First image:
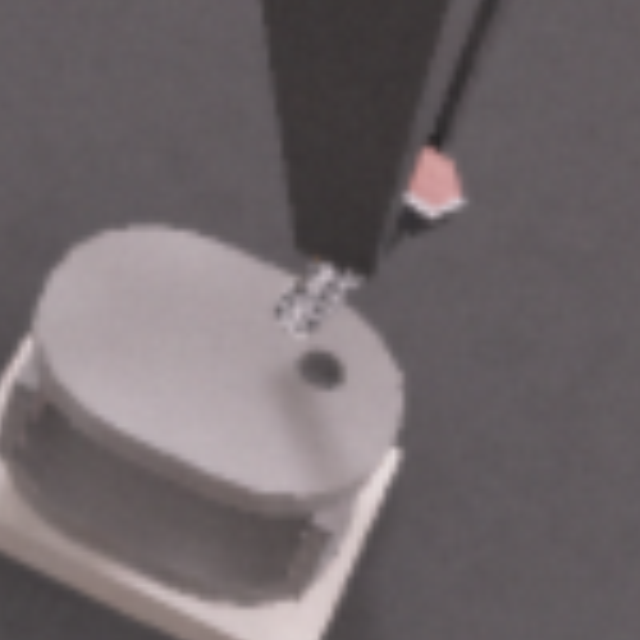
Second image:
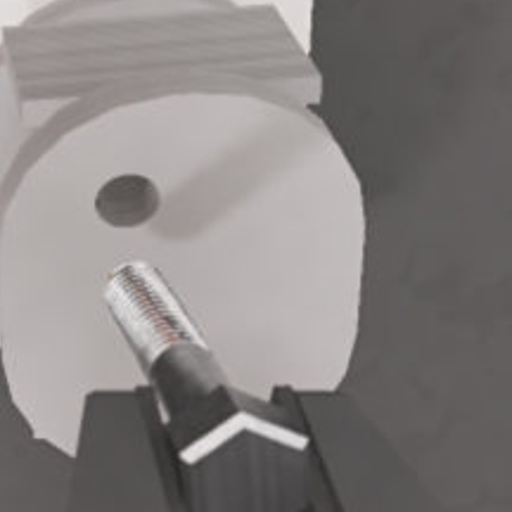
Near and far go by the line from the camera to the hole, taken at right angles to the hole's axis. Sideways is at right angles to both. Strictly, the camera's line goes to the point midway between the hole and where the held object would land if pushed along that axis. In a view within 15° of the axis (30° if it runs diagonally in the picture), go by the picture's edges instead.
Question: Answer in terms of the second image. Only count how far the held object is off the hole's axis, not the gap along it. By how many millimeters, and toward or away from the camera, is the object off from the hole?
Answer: 5.4 mm away from the camera.

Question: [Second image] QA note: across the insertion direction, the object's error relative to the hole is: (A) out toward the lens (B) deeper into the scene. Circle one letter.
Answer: B

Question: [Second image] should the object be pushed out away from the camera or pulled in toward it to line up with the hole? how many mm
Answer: pulled in toward the camera, 5.4 mm

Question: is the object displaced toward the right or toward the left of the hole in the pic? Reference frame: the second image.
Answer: toward the left

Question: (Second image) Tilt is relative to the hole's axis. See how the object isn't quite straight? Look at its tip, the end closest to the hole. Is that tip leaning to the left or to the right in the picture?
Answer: Left

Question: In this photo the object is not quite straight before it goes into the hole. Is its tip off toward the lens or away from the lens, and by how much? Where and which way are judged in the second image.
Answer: Away from the lens, 12.6°

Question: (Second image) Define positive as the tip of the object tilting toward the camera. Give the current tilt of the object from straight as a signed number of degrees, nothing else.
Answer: -12.6

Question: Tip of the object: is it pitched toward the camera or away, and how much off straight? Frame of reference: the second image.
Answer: Away, 12.6°
